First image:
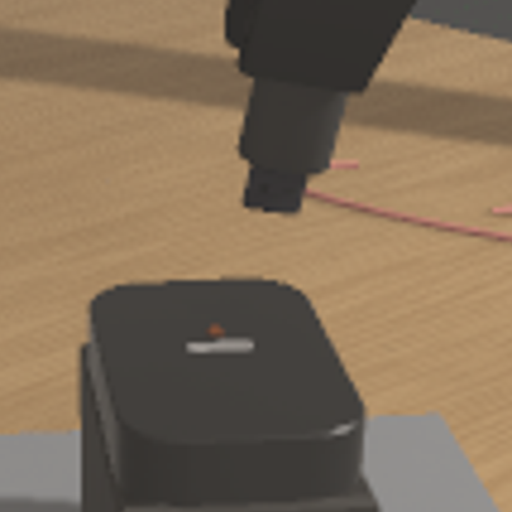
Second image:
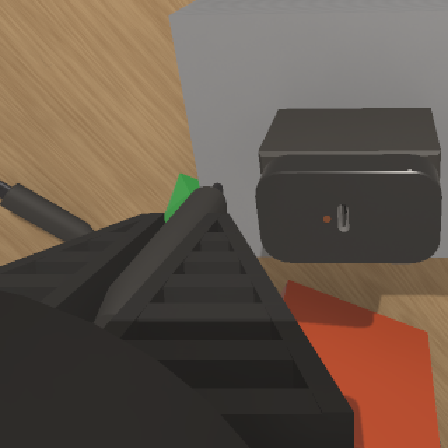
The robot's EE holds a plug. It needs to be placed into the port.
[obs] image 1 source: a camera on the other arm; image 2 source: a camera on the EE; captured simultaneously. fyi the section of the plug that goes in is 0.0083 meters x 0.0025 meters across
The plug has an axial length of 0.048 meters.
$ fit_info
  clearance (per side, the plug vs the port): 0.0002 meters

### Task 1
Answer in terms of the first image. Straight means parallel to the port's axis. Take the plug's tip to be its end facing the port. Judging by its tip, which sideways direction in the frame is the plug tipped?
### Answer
Left
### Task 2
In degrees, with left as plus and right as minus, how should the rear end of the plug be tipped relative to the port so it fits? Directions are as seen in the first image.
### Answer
+11.3°
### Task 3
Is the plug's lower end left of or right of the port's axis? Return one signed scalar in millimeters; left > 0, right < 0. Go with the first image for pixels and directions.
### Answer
-5.8
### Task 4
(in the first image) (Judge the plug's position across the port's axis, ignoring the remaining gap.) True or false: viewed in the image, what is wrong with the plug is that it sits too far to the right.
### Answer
True
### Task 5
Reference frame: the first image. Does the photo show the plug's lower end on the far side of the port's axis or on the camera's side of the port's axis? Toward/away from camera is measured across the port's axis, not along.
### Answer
Far side
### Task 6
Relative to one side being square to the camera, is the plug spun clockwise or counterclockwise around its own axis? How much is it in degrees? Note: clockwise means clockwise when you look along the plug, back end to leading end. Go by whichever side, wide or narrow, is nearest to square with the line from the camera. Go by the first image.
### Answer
Hard to tell from this view: somewhere between 1.0° clockwise and 37.0° counterclockwise. A closer look or another angle would help.
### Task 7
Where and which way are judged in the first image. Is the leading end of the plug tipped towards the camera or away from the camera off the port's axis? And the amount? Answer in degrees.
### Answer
0.0°
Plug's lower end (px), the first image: (269, 209)
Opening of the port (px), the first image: (220, 346)
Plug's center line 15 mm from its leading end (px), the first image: (296, 105)
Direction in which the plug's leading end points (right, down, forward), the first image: [-0.18, 0.86, 0.48]
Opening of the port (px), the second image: (343, 218)
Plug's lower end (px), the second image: (218, 198)
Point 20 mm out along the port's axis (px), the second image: (336, 275)
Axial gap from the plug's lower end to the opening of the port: 7.1 mm
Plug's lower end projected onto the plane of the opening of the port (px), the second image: (227, 182)
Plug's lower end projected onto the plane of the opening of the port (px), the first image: (267, 258)
